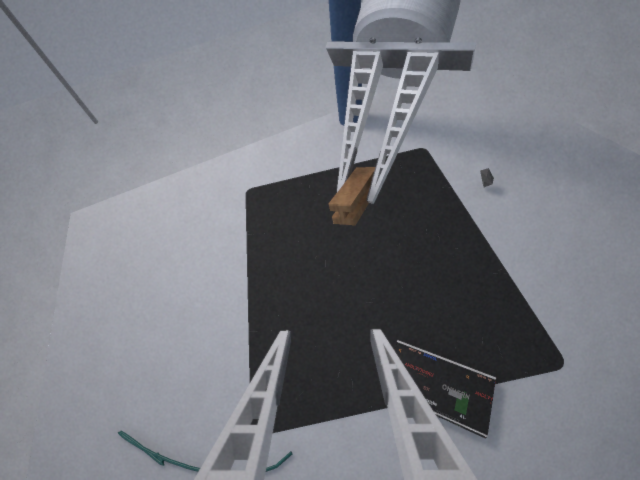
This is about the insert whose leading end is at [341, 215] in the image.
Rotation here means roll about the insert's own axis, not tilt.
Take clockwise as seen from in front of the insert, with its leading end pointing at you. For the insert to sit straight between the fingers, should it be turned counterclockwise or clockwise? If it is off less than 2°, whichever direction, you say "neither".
Clockwise

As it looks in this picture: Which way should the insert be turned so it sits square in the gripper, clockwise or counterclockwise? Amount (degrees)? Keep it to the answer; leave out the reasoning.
Clockwise, 11°

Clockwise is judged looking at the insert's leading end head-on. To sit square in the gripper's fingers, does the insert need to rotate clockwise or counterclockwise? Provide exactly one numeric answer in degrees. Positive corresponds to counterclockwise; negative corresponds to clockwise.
-11

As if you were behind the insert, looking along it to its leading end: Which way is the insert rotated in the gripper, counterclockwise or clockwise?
Clockwise
